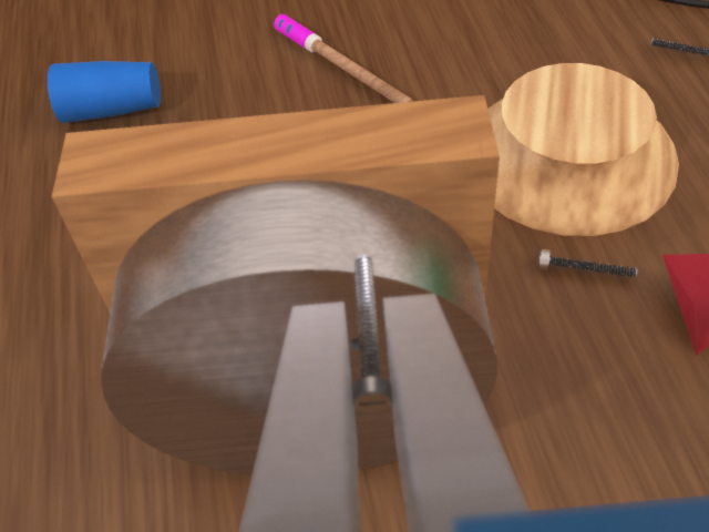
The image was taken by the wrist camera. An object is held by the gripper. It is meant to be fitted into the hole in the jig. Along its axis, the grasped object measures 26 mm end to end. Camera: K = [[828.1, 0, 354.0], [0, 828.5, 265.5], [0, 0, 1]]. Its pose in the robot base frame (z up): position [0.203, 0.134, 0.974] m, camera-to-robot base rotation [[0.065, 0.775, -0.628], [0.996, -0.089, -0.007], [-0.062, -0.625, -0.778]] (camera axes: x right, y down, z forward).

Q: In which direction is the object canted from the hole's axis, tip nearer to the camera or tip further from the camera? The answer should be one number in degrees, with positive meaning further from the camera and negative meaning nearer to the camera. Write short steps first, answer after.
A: Tip at [363, 259]
20 mm back along its center line: [370, 366]
If it were straight, that would be at [373, 366]
The difference has a component of 0.0 px nearer to the camera
At about 3.69 px/mm, that's 0.0 / 3.69 = 0.0 mm
Its tail end leans asin(0.0 / 20) = 0° that way
Answer: 0
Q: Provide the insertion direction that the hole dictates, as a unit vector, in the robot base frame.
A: [-1.00, 0.00, 0.00]
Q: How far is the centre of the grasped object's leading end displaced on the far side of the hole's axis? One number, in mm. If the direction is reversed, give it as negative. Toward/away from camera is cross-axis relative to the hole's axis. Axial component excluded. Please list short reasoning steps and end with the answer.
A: Tip at [363, 259], hole at [362, 343]
Gap along the axis ≈ 1.1 mm
Pushed straight in, it lands at [362, 254]
Its miss has a component of 88.2 px nearer to the camera
Scale that way ≈ 3.45 px/mm
Offset = 88.2 / 3.45 = 25.6 mm
Answer: -25.6
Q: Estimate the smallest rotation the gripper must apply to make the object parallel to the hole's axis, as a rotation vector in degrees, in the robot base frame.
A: [0, 0, 1]
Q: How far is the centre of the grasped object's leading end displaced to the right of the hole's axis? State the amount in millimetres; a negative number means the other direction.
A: 1.4
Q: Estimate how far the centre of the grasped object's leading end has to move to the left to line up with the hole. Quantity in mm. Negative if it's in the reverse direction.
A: 1.4
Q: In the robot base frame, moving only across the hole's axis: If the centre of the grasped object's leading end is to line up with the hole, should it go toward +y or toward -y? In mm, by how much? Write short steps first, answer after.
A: Move to the right ≈ -1.4 mm, along [0.00, 1.00, 0.00]
Move further from the camera ≈ 25.6 mm, along [0.00, 0.00, -1.00]
y: -1.4 × 1.0 + 25.6 × 0.0 = -1.4 mm
Answer: 1.4 mm -y
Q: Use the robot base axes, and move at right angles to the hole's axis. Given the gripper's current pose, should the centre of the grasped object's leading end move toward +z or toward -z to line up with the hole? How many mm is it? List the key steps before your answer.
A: Move to the right ≈ -1.4 mm, along [0.00, 1.00, 0.00]
Move further from the camera ≈ 25.6 mm, along [0.00, 0.00, -1.00]
z: -1.4 × 0.0 + 25.6 × -1.0 = -25.6 mm
Answer: 25.6 mm -z
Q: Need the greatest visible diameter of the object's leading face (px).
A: 18
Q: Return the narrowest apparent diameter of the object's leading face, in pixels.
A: 11
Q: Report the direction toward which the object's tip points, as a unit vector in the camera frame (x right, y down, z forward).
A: [-0.04, -0.78, 0.63]
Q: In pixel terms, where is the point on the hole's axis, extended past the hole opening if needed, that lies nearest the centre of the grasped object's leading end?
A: [362, 348]
